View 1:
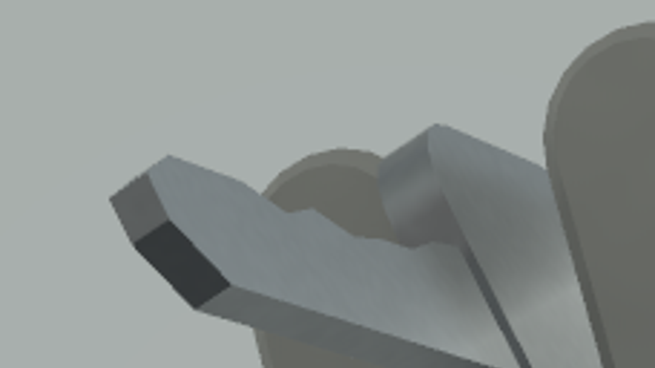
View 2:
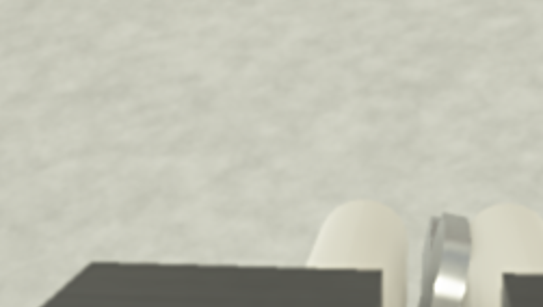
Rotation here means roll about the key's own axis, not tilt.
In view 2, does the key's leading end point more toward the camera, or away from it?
Away
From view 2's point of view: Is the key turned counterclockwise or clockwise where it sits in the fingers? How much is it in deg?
Clockwise, 12 degrees
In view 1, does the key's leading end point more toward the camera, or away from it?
Toward
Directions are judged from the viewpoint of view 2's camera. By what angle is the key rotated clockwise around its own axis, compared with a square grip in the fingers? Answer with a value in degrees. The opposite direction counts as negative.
12
